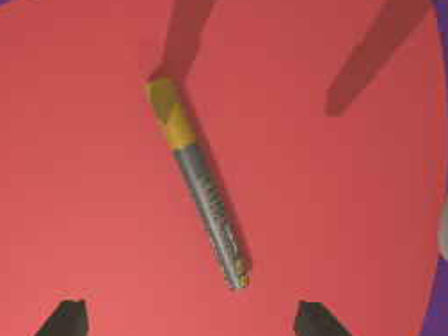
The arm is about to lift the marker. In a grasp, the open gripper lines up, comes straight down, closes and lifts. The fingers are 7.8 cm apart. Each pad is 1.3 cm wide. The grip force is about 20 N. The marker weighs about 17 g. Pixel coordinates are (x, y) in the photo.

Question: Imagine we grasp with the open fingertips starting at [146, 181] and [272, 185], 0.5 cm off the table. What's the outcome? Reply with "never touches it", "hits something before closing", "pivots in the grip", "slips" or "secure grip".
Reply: secure grip
